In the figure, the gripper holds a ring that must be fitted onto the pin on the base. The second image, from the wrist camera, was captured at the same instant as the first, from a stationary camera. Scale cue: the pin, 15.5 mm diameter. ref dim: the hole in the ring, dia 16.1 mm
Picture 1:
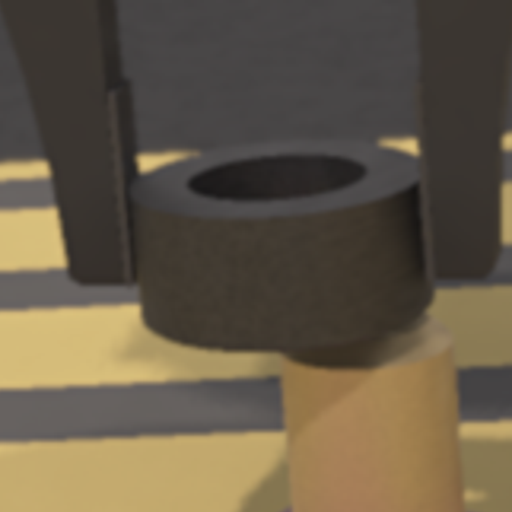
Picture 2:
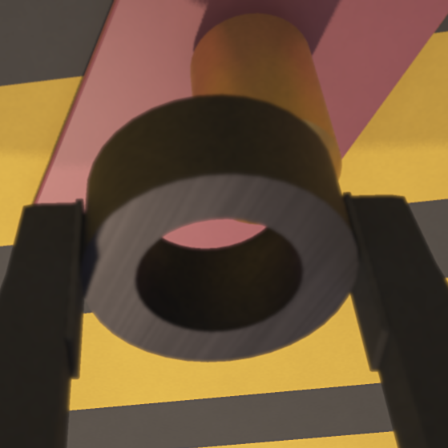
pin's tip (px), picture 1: (364, 321)
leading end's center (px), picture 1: (287, 307)
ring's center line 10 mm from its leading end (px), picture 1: (278, 199)
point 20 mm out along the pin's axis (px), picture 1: (347, 102)
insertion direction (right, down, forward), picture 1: [0.09, 0.97, 0.24]
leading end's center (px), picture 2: (210, 195)
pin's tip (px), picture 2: (272, 185)
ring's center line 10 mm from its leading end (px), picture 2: (217, 264)
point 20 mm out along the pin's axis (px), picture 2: (300, 332)
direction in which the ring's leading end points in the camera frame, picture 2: [-0.02, -0.70, 0.72]
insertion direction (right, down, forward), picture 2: [-0.02, -0.70, 0.72]
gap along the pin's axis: 1.4 mm
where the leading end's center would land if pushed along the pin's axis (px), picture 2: (209, 187)
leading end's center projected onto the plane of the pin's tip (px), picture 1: (288, 322)
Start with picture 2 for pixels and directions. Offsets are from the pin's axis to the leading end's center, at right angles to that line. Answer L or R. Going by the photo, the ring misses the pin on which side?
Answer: L
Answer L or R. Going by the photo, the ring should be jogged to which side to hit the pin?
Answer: R
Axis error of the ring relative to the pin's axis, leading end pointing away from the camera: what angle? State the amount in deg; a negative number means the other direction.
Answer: 0
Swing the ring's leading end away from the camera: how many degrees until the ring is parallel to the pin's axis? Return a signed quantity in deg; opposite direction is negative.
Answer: 0
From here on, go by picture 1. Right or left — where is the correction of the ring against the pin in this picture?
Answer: Right
